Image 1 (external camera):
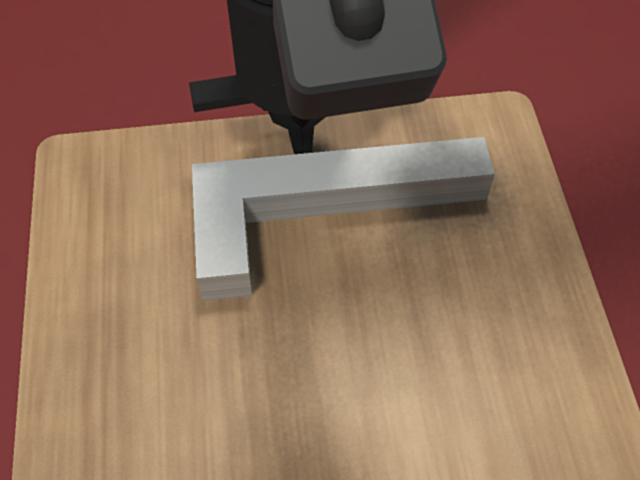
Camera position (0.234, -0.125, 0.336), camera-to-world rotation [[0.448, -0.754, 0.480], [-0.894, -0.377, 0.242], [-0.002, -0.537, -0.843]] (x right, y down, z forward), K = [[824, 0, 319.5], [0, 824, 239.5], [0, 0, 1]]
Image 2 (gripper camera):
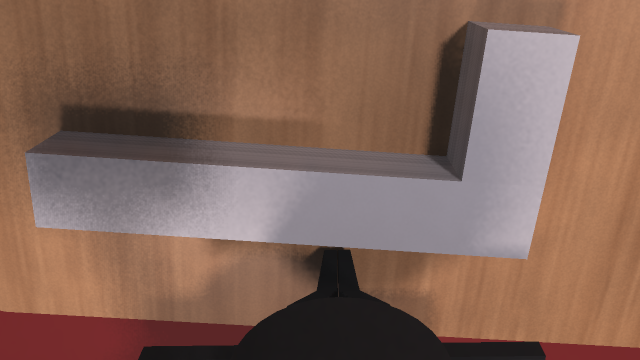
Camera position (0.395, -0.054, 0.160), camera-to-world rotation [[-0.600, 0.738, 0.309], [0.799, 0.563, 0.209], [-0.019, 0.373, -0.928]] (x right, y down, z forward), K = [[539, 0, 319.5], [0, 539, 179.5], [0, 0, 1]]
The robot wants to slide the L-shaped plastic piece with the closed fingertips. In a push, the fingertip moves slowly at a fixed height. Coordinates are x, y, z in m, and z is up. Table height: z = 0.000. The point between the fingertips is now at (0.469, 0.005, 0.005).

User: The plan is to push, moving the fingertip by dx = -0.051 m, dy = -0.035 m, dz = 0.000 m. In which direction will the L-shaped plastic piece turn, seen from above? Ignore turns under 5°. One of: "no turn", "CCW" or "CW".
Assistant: CCW
